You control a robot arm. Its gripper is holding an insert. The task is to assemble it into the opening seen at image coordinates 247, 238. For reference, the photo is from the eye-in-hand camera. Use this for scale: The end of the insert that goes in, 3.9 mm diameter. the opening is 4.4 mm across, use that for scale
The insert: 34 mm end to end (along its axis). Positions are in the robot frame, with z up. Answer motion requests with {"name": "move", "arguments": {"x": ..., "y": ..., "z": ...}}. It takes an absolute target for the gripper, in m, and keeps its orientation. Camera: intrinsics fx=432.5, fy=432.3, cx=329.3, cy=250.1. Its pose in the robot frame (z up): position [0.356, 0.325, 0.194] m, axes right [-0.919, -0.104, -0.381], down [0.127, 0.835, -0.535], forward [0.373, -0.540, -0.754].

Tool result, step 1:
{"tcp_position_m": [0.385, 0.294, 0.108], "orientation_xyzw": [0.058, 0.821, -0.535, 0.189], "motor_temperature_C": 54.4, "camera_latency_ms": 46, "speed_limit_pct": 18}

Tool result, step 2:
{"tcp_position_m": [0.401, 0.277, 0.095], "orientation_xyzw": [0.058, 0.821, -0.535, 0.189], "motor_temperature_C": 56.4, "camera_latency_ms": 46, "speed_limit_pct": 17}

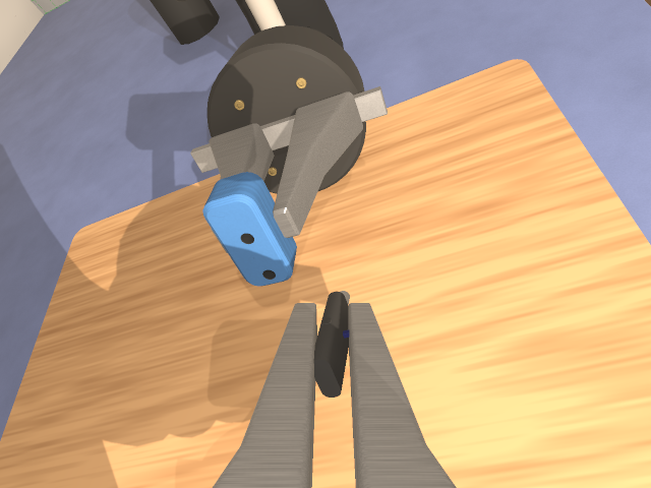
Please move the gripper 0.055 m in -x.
{"name": "move", "arguments": {"x": 0.346, "y": 0.277, "z": 0.095}}
